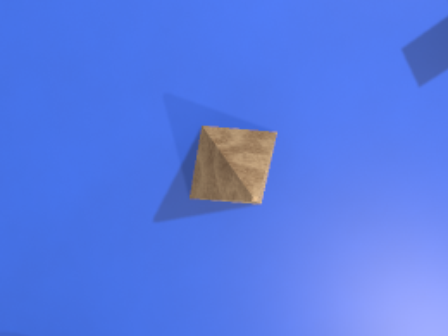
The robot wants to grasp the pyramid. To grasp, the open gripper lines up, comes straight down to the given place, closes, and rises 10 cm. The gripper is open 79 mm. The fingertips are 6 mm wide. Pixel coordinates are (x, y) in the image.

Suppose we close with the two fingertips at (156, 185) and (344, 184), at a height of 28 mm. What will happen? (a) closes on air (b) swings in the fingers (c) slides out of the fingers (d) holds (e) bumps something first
d
